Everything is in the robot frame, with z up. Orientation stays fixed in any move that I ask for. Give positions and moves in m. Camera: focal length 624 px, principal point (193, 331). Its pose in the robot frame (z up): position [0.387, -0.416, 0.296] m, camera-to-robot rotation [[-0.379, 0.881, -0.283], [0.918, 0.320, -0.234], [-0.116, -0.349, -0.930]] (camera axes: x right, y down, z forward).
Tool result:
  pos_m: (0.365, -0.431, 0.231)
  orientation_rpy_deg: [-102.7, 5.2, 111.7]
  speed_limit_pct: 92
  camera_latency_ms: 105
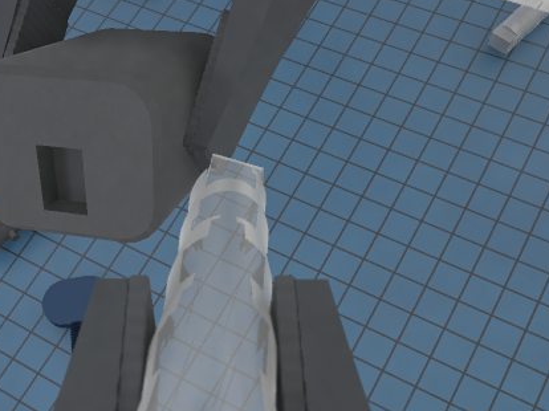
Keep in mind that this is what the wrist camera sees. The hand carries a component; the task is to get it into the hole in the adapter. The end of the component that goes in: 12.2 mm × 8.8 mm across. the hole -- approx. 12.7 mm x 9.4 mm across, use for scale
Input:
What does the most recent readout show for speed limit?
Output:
92%
